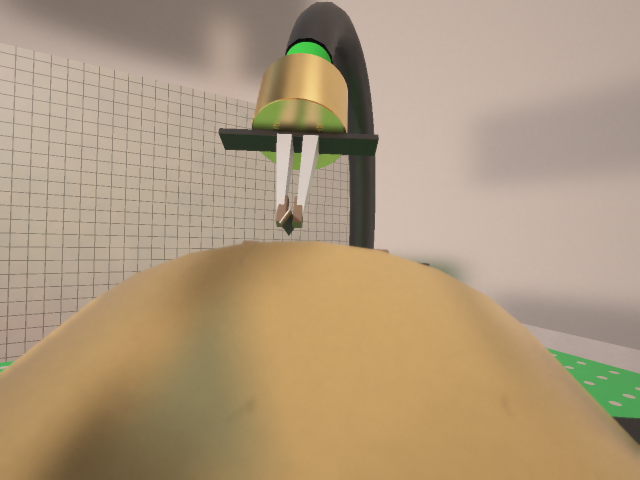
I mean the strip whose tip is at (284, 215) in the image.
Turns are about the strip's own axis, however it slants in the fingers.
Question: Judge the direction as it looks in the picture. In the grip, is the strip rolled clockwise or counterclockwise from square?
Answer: clockwise
